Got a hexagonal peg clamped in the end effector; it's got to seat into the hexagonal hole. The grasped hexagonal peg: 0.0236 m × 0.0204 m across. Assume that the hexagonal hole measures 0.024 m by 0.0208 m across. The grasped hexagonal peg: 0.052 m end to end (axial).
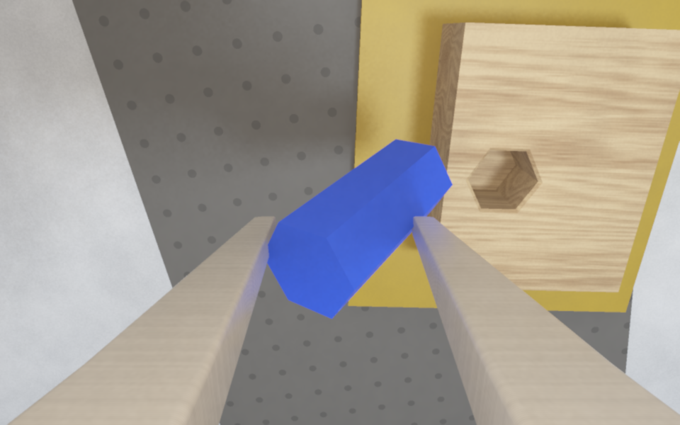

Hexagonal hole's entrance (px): (504, 181)
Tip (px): (413, 175)
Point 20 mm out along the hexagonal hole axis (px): (527, 202)
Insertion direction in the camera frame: [-0.01, -0.37, 0.93]
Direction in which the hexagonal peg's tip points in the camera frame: [0.55, -0.44, 0.71]
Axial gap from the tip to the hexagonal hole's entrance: 20.7 mm
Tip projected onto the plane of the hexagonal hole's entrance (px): (403, 157)
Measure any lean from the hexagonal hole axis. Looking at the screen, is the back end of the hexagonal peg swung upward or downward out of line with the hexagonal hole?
downward
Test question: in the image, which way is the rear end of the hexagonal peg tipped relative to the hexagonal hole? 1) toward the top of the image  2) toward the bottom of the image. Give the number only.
2
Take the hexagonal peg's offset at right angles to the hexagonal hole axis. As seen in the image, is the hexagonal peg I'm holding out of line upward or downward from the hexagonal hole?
upward
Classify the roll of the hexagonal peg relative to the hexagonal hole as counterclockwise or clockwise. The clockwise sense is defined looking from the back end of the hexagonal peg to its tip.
Counterclockwise
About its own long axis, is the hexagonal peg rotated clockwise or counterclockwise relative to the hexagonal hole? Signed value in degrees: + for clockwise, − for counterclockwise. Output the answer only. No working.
-2
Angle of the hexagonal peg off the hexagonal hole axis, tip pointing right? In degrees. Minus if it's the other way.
+34
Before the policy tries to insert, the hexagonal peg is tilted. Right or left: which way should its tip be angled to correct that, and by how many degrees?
Left, 34 degrees
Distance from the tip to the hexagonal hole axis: 35.5 mm
